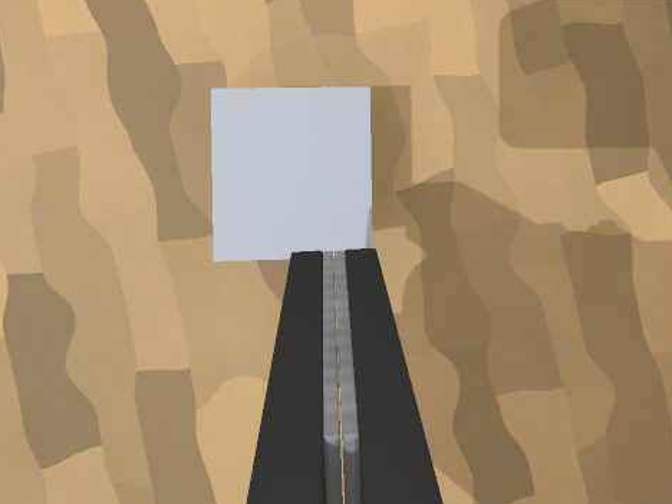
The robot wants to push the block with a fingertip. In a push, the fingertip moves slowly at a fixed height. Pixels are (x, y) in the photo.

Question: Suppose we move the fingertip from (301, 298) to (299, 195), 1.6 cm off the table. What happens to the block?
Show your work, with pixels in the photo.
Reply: In the photo, it goes mostly up.
The center of mass is at (296, 170).
The push's line passes through the center of mass.
Pushing up, through the center of mass, slides it with almost no turn.
Answer: It slides along with almost no turn.
